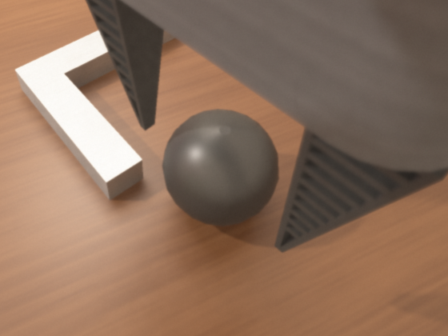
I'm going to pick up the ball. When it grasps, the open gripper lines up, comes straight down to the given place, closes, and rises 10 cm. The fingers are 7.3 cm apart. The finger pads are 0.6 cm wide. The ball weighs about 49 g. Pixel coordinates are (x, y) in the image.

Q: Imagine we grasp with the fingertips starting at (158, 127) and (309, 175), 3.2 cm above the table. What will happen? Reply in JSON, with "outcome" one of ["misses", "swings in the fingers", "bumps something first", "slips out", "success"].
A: {"outcome": "success"}
